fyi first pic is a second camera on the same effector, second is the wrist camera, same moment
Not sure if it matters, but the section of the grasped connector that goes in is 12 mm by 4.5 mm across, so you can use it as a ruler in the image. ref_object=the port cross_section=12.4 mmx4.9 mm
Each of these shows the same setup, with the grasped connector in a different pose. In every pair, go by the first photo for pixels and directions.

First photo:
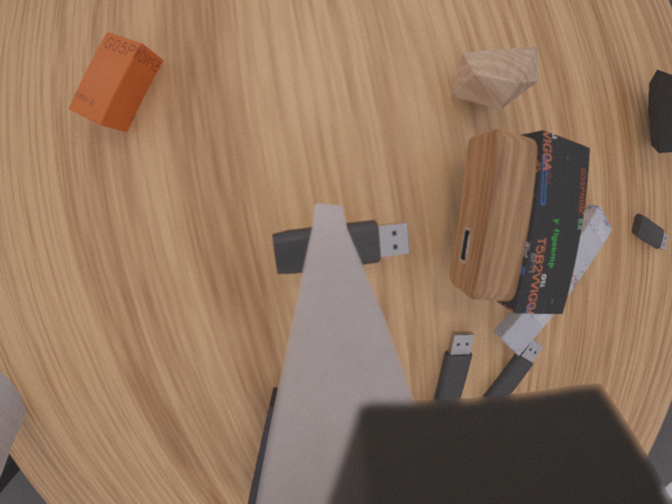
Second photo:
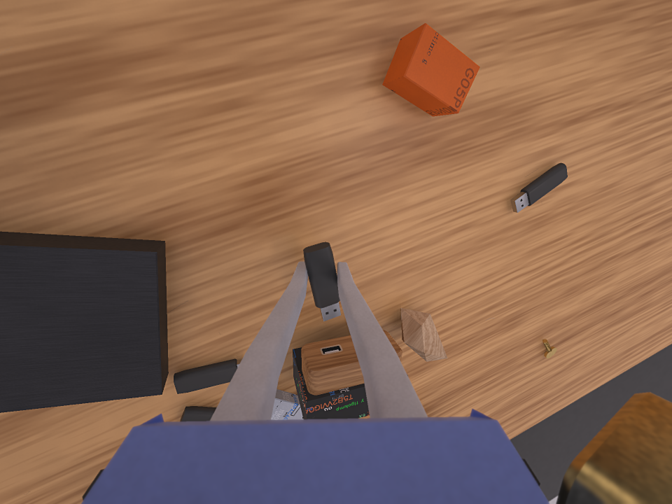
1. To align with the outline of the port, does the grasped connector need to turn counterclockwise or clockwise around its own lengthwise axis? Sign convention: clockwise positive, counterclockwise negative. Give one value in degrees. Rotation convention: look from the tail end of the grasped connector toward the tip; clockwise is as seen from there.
0.9

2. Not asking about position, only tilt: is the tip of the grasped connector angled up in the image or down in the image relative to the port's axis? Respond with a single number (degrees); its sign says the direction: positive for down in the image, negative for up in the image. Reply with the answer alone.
-12.8

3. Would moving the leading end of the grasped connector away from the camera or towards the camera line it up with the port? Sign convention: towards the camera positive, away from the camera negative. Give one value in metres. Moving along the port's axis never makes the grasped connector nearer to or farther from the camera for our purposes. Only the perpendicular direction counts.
0.002
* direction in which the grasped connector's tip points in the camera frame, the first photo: [0.99, -0.12, 0.11]

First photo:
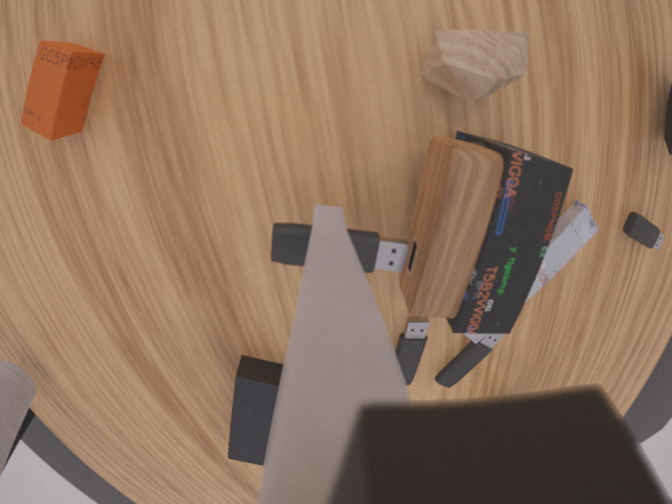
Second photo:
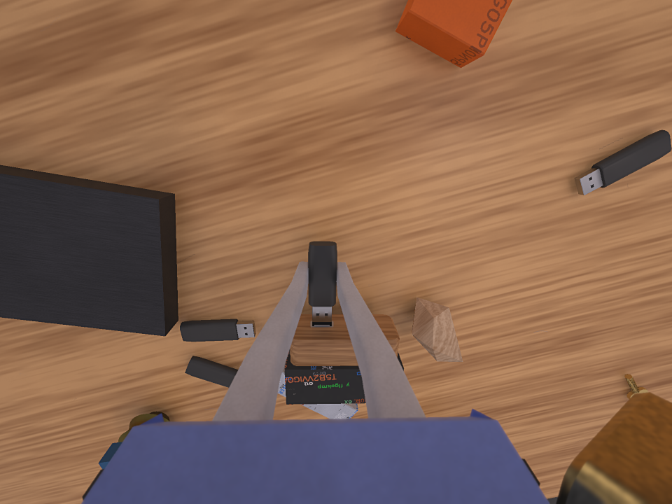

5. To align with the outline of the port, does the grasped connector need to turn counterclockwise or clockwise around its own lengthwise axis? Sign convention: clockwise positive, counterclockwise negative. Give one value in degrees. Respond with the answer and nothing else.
0.0

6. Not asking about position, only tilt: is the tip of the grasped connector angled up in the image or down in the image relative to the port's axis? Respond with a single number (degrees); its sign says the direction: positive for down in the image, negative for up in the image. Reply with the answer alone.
0.0

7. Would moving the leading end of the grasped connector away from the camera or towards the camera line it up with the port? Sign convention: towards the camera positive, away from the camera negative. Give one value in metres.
0.000
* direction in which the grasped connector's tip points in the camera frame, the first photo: [0.99, 0.10, 0.08]

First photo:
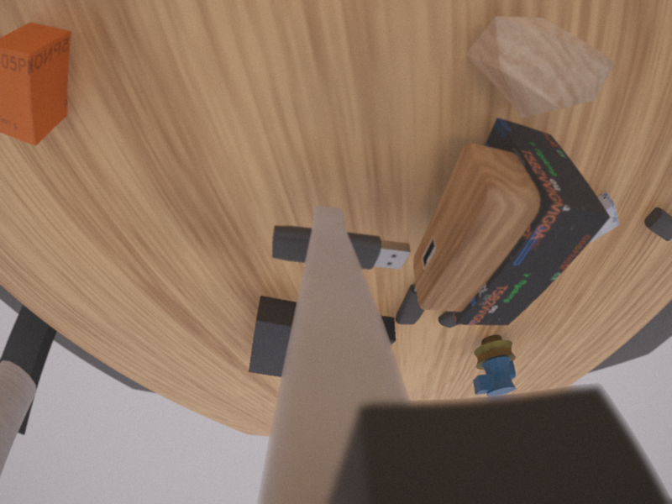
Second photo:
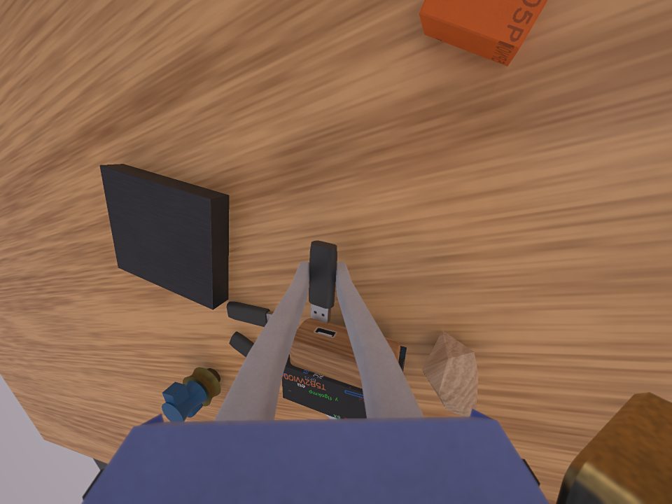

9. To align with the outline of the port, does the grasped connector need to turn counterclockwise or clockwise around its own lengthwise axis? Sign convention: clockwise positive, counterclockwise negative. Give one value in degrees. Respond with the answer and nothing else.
-4.0

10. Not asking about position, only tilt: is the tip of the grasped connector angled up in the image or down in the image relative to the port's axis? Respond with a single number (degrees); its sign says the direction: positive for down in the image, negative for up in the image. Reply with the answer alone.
0.6

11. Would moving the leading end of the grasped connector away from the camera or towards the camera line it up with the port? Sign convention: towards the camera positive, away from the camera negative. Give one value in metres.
0.003
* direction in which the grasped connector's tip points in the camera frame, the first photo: [0.99, 0.11, 0.13]
